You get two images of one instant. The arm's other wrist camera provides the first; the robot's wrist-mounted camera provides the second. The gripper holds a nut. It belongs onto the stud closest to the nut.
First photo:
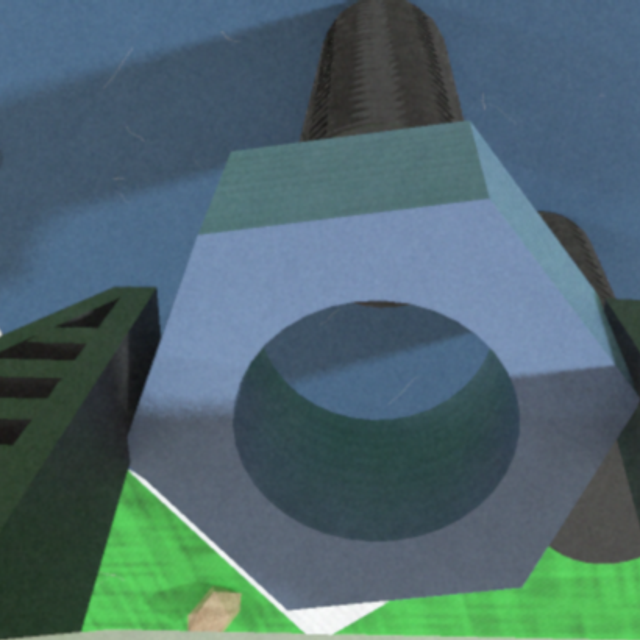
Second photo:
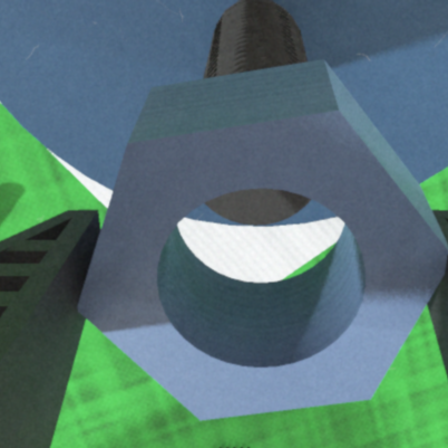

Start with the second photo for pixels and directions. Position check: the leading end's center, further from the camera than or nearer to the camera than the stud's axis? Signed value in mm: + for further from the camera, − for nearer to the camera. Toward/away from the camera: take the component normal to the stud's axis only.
-2.2

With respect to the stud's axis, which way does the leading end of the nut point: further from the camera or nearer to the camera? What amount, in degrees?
0 degrees

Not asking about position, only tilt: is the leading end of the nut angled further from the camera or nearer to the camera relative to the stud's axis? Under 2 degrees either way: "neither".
neither

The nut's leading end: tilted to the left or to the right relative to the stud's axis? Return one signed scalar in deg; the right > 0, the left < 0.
0

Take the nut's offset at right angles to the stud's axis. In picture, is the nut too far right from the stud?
Yes

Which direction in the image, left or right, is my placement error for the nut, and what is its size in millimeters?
Right, 0.7 mm

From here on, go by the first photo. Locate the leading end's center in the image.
[377, 319]

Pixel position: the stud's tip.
[384, 222]

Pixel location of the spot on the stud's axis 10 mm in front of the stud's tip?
[384, 256]

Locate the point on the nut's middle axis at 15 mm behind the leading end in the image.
[376, 396]

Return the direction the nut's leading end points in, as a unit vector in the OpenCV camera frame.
[0.00, -0.50, 0.86]

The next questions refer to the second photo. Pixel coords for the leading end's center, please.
[260, 208]

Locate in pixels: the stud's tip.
[256, 165]

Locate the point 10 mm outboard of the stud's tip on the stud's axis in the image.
[256, 190]

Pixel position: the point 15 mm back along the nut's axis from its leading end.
[261, 261]

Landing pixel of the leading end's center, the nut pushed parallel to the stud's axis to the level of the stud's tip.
[260, 152]

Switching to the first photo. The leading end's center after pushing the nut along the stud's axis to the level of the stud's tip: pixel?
[377, 240]

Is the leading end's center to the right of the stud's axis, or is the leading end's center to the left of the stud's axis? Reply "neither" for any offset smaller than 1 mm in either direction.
neither

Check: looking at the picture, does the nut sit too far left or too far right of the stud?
Too far left
